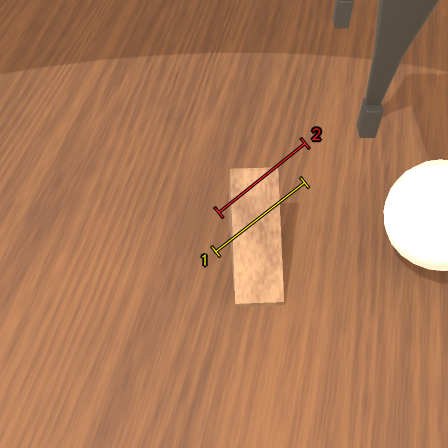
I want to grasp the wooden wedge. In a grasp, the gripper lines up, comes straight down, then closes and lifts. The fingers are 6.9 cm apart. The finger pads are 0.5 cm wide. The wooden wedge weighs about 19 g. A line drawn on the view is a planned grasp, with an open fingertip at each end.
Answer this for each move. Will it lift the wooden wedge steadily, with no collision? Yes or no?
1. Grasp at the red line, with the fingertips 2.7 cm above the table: No
